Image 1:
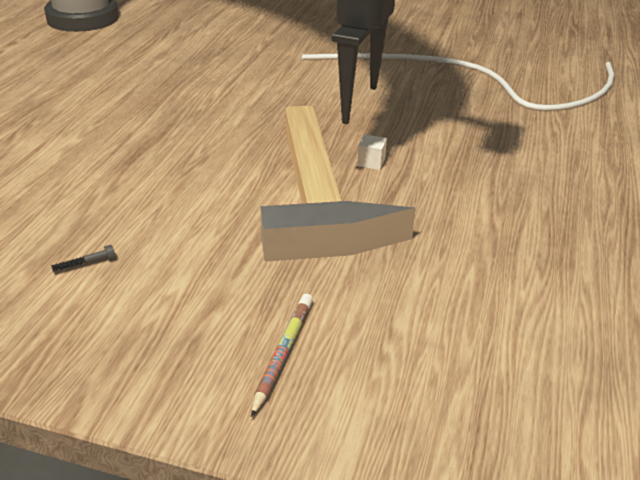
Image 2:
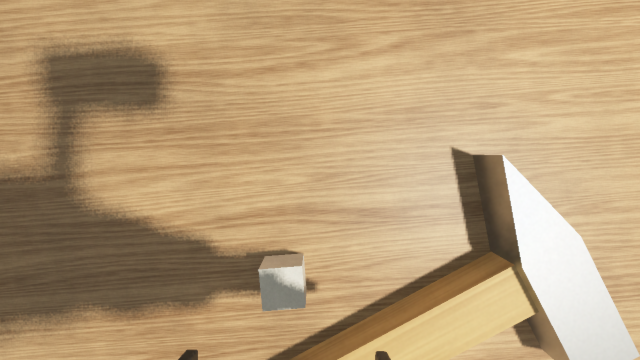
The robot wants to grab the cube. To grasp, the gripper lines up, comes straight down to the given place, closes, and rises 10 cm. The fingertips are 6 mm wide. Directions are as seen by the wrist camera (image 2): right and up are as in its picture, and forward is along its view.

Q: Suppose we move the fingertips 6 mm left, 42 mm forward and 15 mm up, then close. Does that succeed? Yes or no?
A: Yes

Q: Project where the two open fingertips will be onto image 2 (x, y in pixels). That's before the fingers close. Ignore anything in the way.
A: (214, 283) and (349, 285)

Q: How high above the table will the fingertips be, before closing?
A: 14 mm

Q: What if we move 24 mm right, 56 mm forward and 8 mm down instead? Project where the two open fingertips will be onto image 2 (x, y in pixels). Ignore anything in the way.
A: (277, 318) and (402, 319)

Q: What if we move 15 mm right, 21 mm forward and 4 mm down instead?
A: (248, 339) and (401, 341)
